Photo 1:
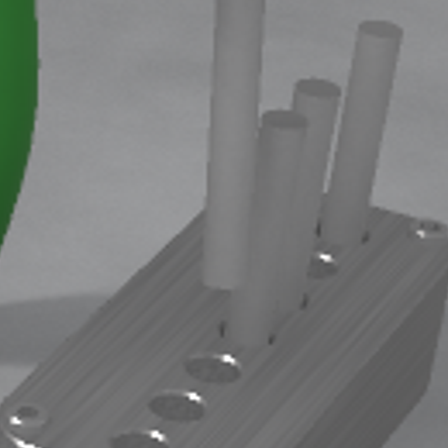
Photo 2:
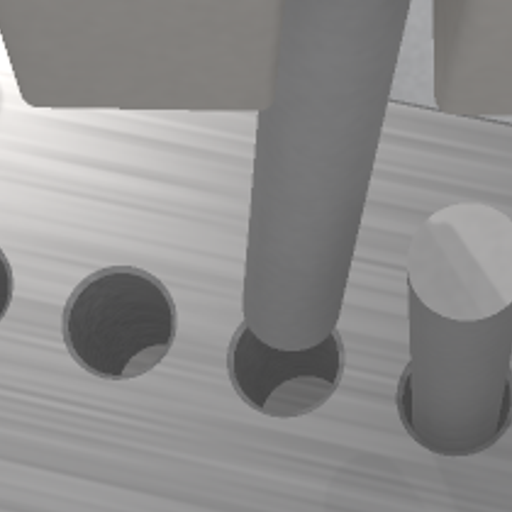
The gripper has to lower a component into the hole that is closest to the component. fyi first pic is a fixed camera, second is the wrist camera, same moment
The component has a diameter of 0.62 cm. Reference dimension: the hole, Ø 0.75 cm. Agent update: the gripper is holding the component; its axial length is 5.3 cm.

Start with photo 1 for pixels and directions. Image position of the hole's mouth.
(213, 368)
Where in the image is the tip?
(225, 281)
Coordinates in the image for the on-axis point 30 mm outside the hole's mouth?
(247, 167)
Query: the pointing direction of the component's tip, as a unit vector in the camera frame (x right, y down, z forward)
[0.03, 0.90, 0.42]
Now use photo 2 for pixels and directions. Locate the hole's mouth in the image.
(285, 359)
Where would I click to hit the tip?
(291, 304)
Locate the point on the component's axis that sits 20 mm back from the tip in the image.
(313, 159)
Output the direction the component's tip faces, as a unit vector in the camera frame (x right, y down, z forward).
[-0.02, 0.21, 0.98]
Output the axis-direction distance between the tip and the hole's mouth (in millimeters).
12.6
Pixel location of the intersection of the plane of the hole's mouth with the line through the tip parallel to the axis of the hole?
(304, 352)
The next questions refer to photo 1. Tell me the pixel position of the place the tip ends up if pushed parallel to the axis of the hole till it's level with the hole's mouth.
(211, 363)
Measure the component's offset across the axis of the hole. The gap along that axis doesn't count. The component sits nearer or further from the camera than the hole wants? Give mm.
Further, 1.4 mm.
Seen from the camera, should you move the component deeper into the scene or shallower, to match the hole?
Shallower
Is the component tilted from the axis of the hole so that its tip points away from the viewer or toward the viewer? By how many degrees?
8 degrees toward
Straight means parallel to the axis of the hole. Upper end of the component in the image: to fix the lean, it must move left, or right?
right
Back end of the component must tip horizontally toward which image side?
Right
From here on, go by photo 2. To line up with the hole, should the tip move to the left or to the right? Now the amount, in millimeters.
1.3 mm left
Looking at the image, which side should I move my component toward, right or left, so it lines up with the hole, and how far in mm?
Left, 1.3 mm
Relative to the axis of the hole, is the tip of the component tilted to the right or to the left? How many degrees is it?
8 degrees left
